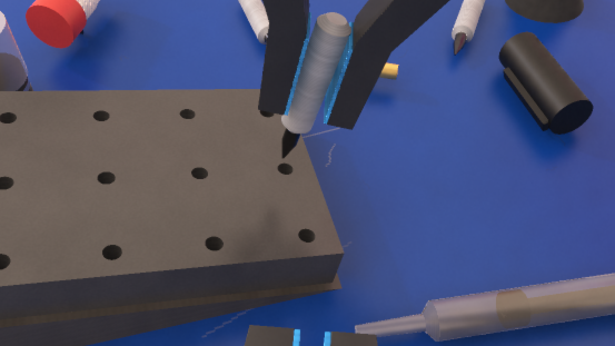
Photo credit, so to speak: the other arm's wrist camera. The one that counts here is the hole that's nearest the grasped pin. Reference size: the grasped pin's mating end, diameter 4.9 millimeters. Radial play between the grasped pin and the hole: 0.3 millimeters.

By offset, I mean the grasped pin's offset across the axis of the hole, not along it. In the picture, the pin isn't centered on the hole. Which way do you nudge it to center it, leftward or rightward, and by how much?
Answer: Rightward, 2 mm
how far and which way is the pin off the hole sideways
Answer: 2 mm left
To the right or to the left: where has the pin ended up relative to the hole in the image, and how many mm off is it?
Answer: To the left, 2 mm
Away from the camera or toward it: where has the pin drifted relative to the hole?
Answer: Toward it
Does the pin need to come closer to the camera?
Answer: No.
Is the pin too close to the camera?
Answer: Yes.
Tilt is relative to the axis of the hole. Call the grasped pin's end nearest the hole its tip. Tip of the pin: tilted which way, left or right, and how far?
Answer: 6.0° to the left
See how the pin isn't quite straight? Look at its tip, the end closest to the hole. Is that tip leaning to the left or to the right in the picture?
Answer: Left
